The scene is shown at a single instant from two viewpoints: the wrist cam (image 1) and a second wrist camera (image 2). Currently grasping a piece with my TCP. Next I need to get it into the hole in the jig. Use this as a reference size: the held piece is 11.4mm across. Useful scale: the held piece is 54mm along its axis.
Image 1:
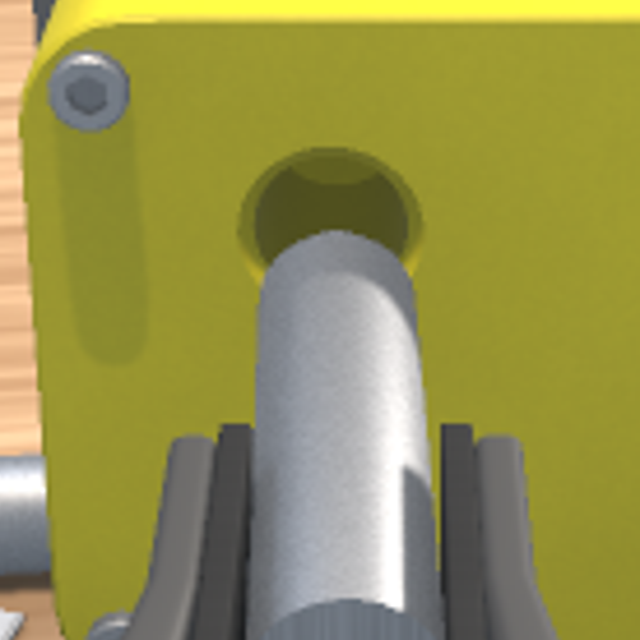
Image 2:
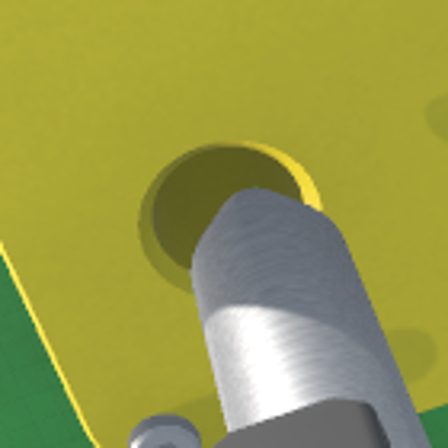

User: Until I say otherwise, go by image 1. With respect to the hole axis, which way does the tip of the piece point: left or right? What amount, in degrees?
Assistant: 2° left
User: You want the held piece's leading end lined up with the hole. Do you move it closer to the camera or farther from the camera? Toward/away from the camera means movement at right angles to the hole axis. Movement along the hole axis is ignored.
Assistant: closer
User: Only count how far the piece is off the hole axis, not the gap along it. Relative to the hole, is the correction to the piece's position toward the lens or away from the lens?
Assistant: Toward the lens
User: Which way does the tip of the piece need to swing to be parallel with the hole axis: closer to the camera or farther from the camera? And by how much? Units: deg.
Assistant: 1° farther
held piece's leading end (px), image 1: (335, 263)
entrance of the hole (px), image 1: (330, 233)
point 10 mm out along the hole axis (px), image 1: (327, 289)
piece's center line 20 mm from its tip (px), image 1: (339, 390)
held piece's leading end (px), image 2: (254, 220)
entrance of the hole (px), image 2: (230, 221)
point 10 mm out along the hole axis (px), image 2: (250, 299)
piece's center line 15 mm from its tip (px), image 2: (292, 335)
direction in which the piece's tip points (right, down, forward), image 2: [-0.03, -0.30, 0.95]
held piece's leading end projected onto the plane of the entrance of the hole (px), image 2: (251, 209)
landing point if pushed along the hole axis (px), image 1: (336, 255)
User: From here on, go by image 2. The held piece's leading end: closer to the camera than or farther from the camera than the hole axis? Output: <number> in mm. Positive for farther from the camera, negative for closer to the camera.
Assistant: -1
